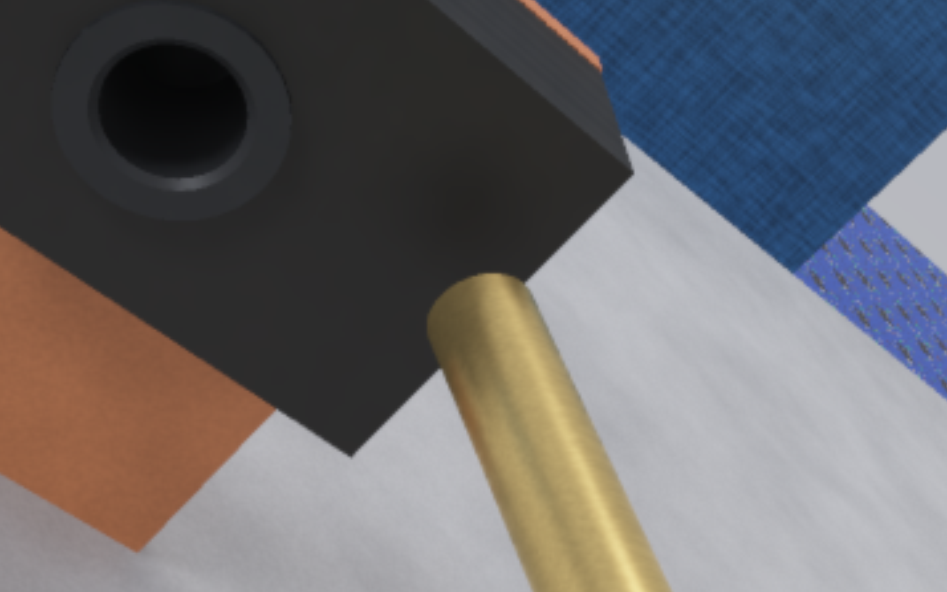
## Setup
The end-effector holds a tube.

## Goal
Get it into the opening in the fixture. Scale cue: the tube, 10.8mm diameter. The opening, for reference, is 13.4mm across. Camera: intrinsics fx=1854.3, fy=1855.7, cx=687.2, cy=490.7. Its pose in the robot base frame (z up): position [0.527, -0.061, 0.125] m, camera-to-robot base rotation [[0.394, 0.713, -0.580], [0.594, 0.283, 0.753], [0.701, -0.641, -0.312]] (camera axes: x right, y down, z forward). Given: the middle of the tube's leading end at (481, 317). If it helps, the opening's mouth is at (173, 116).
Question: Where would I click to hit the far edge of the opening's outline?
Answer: (178, 182)
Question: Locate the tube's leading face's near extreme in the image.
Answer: (485, 274)
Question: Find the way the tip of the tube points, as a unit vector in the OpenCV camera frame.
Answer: [-0.35, -0.70, 0.62]
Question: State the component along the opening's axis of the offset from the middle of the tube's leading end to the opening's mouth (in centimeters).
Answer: 1.01
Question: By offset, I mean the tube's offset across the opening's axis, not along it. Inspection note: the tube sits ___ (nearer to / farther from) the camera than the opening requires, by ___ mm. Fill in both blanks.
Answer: Farther from, 16.1 mm
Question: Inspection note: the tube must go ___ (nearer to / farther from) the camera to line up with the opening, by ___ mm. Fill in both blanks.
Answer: Nearer to, 16.1 mm
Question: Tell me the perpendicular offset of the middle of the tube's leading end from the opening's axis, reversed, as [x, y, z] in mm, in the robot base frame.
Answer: [-10.6, -29.8, -6.0]
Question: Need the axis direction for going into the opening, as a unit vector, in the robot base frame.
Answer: [-0.94, 0.34, 0.00]
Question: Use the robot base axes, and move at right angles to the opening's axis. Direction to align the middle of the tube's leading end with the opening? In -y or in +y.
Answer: -y
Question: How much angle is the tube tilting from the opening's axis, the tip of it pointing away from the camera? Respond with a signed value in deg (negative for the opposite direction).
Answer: -11
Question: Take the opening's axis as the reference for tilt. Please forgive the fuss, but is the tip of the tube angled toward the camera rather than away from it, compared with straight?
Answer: Yes
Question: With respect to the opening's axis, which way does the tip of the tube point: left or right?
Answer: Left
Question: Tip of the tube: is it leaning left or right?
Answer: Left.
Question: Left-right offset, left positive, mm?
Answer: -27.8 mm
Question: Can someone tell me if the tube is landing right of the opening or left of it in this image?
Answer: It's landing right of it.
